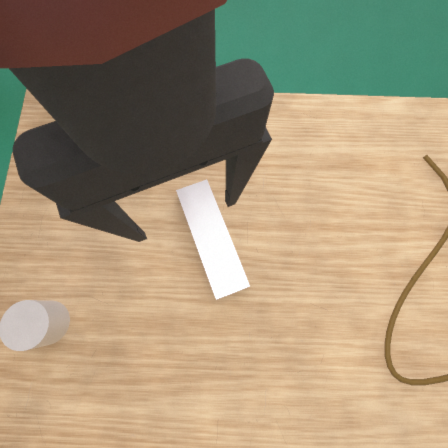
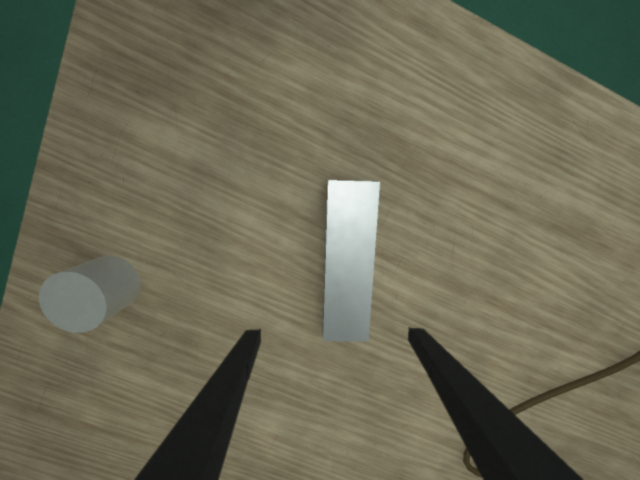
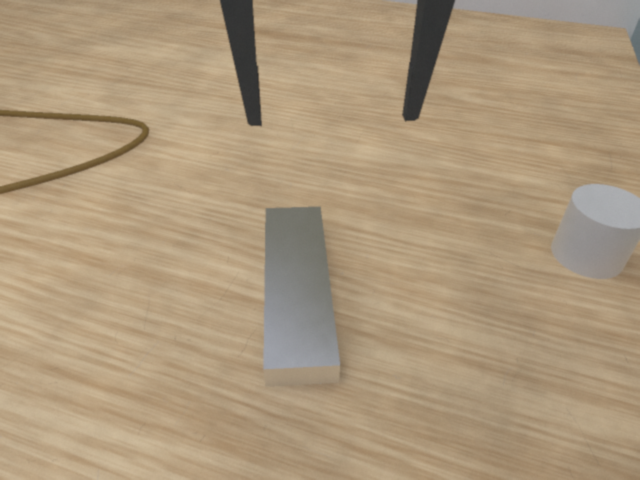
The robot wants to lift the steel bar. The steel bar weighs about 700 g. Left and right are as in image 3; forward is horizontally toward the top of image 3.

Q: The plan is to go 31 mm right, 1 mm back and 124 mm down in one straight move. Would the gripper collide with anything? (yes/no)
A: yes
